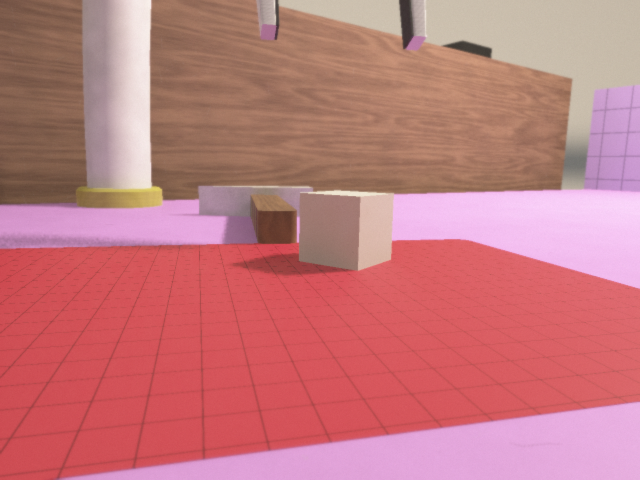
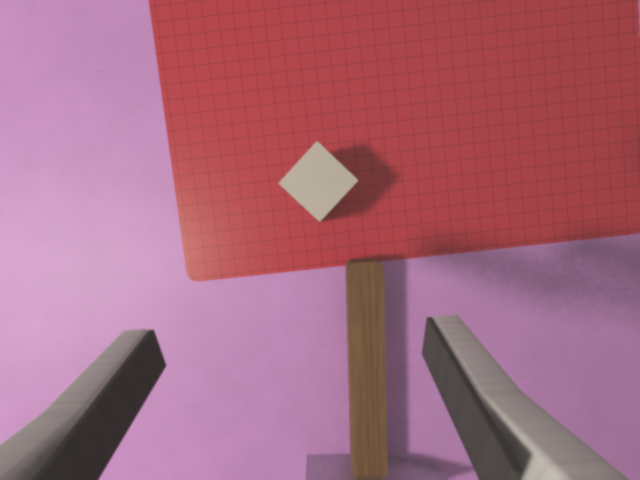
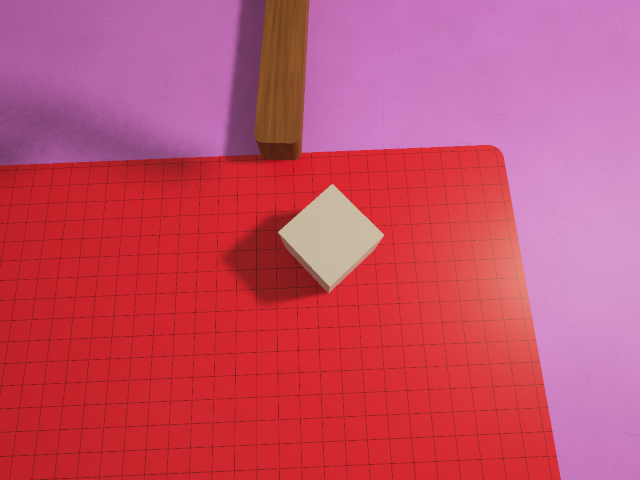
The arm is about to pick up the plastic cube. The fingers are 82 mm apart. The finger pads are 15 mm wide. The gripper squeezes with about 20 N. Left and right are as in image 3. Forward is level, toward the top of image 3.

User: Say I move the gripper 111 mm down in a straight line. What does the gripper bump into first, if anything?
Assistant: The hammer
